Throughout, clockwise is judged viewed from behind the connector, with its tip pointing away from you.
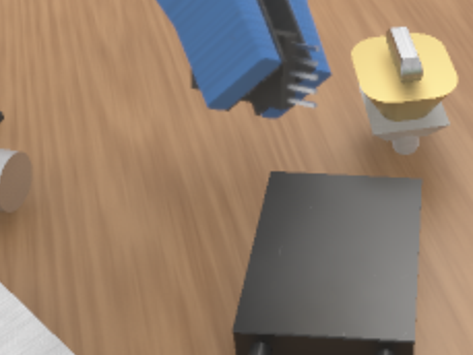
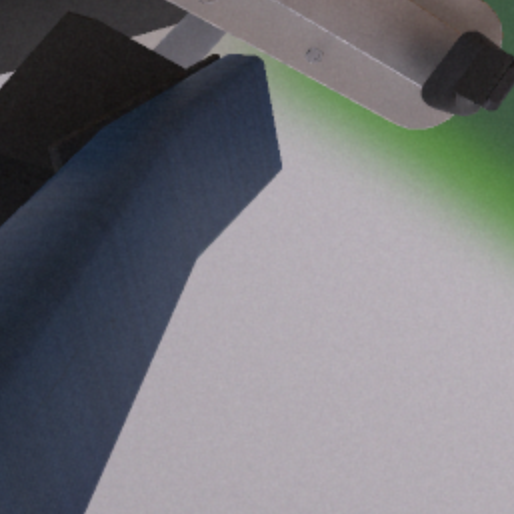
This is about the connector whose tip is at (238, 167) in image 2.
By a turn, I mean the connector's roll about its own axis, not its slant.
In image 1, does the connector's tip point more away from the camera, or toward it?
toward
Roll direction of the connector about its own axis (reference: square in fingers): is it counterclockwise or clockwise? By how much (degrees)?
16° clockwise
